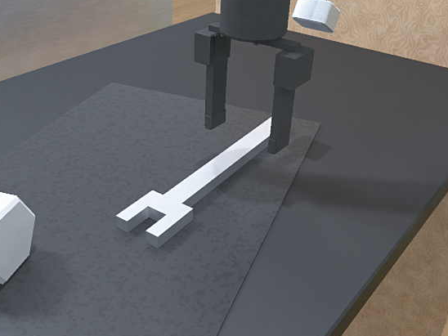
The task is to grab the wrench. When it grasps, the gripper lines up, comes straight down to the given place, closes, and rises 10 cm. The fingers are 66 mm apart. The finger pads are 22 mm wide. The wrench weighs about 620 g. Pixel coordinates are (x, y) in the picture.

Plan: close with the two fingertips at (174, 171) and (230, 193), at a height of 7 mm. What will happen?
It's held firmly, and lifts cleanly.
